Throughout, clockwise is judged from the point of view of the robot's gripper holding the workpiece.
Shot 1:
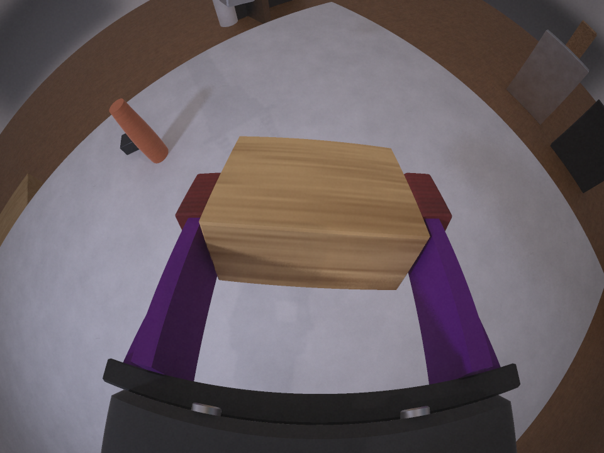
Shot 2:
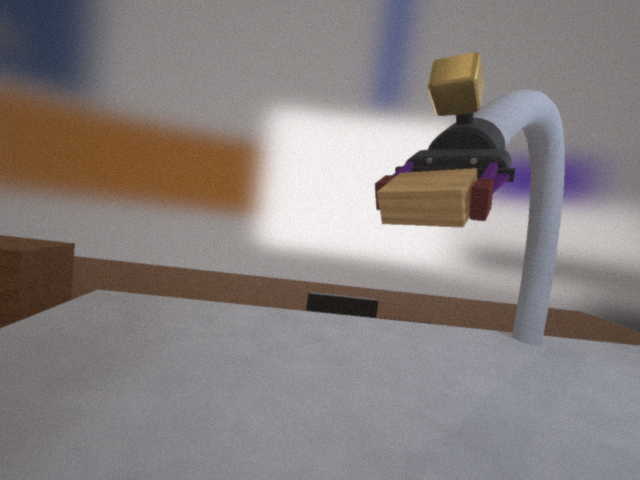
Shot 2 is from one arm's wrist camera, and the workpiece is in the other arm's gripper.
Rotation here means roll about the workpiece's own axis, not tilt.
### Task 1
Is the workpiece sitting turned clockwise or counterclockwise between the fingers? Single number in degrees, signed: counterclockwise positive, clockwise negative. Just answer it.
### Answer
-5
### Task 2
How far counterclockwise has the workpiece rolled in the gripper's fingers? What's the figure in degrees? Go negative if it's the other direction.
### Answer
-5
